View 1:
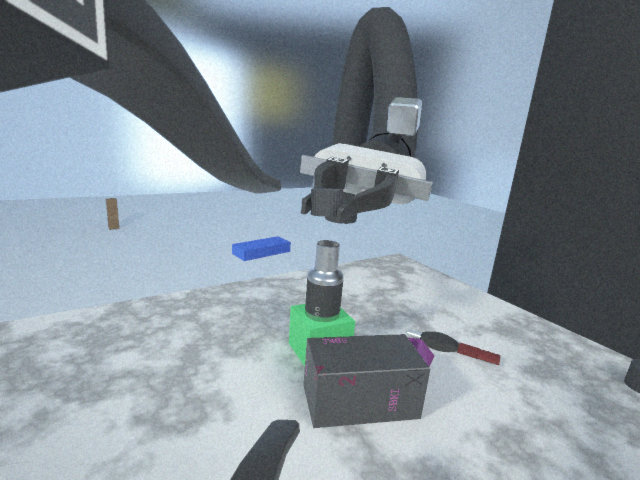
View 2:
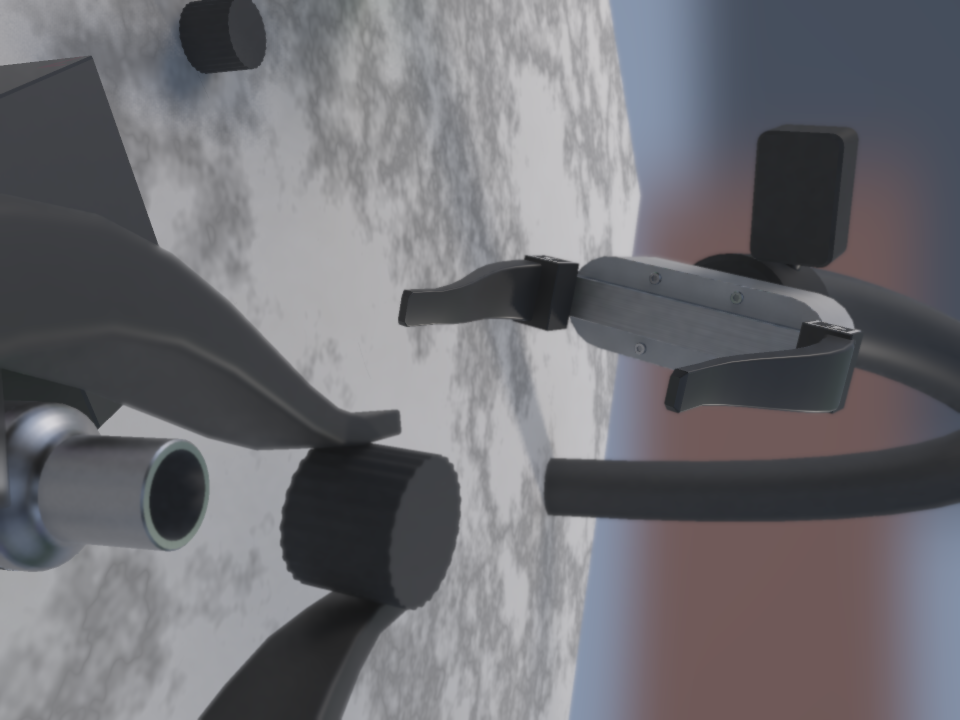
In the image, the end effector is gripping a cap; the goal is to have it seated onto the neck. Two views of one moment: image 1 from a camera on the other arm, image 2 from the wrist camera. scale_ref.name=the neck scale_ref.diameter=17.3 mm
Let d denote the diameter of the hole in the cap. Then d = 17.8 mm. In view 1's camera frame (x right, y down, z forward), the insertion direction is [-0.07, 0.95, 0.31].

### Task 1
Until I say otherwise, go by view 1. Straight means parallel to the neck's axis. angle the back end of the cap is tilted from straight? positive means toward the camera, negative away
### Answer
-7°
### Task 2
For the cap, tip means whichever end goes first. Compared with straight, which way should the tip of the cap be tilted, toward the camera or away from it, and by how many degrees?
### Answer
Away from the camera, 7°
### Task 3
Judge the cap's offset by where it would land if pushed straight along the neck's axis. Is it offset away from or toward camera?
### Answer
Toward
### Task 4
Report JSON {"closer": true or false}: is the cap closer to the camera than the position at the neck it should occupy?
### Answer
{"closer": true}
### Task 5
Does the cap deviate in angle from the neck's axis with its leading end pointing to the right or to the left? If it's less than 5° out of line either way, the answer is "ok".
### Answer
ok
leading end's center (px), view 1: [326, 214]
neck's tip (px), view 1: [328, 243]
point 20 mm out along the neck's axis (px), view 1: [330, 217]
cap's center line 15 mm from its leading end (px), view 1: [326, 193]
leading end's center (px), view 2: [323, 510]
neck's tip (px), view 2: [178, 494]
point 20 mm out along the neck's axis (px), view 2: [292, 502]
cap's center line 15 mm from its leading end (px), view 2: [410, 528]
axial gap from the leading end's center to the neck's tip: 22.8 mm
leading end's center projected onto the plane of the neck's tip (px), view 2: [196, 501]
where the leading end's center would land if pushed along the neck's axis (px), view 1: [323, 244]
